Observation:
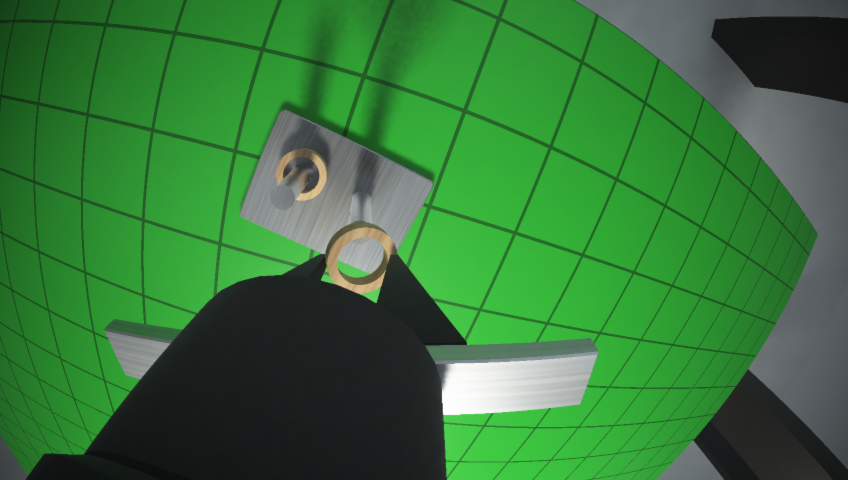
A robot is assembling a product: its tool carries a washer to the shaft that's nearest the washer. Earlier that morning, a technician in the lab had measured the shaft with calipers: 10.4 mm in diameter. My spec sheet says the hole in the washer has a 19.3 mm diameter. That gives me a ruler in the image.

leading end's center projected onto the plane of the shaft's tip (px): [360, 242]
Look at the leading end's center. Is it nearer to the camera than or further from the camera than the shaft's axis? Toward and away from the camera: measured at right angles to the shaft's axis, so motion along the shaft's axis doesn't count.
further
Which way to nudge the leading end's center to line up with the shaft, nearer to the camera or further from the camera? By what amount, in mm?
4.6 mm nearer
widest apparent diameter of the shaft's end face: 25 px
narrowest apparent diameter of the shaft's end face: 24 px
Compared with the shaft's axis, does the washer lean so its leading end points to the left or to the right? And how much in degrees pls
13° left
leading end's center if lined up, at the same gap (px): [359, 243]
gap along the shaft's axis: 12.3 mm
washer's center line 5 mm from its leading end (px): [362, 260]
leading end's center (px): [359, 254]
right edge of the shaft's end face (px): [372, 233]
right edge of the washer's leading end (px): [392, 253]
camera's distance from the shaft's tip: 14.9 cm
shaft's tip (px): [359, 232]
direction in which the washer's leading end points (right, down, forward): [-0.36, -0.36, 0.86]
